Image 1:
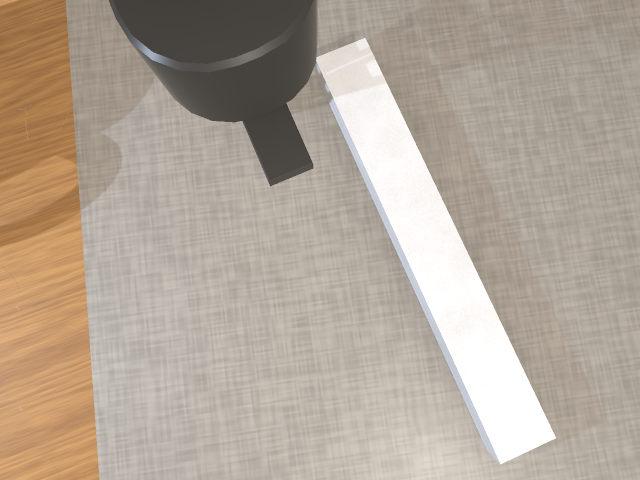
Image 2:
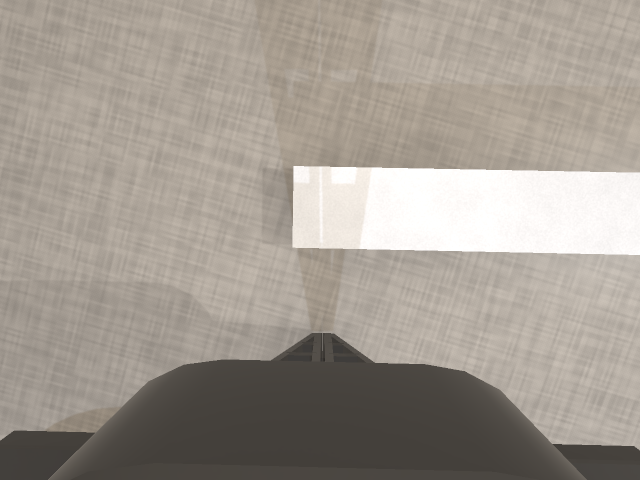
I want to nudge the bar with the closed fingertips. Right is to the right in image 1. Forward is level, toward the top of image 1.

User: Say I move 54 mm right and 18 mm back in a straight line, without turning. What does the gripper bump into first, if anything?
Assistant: The bar
